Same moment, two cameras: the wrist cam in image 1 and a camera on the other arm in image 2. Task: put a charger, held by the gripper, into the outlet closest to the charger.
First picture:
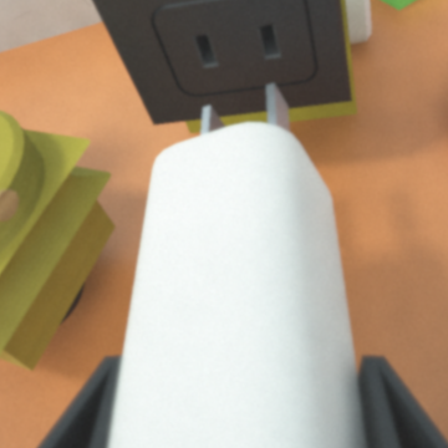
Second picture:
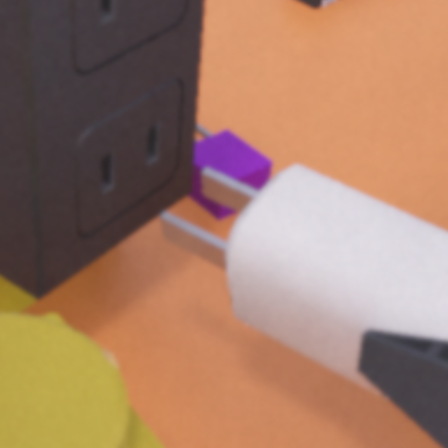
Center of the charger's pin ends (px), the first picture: (245, 105)
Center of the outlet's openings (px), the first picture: (237, 46)
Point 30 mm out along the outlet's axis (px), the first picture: (226, 169)
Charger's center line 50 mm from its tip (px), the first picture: (245, 409)
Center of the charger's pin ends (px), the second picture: (183, 202)
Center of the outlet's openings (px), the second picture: (131, 158)
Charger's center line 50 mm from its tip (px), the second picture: (426, 322)
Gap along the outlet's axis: 11.8 mm
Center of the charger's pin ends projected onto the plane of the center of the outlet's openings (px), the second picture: (134, 175)
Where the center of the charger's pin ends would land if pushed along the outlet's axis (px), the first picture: (247, 63)

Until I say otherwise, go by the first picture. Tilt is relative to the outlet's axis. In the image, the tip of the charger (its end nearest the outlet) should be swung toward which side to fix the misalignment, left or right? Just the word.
right

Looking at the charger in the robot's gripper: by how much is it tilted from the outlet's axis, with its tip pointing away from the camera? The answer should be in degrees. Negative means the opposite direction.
1

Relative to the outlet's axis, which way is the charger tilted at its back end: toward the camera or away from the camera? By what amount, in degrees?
Toward, 1°

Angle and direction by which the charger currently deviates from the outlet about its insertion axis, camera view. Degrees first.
13° counterclockwise

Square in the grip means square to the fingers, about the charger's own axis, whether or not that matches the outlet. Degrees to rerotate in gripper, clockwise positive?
+26°

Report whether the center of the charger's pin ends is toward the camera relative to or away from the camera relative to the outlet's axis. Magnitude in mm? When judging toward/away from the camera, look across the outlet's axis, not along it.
Away, 4.1 mm

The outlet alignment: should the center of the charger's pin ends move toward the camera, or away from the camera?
Toward

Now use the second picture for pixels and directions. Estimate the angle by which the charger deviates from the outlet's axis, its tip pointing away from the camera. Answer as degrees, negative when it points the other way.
-2

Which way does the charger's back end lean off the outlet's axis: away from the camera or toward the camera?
Away

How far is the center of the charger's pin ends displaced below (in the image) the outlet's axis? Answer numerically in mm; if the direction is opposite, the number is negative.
2.5
